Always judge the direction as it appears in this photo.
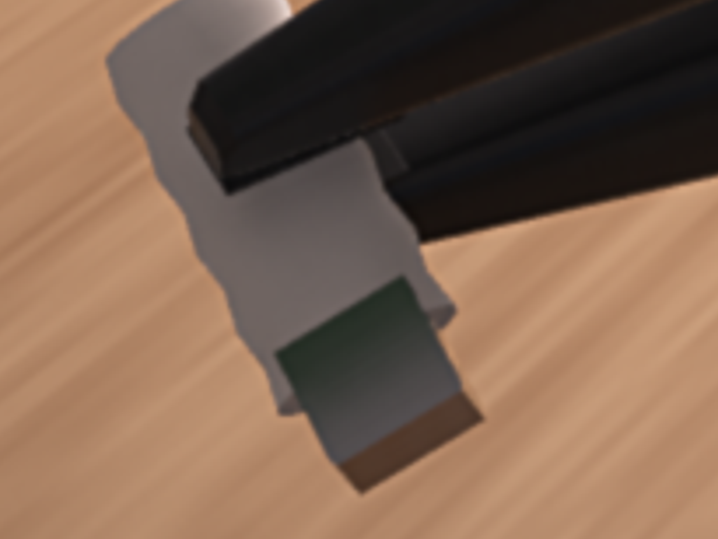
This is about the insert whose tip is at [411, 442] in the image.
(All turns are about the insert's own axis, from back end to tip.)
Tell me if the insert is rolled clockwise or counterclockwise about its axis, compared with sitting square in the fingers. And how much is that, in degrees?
19° counterclockwise
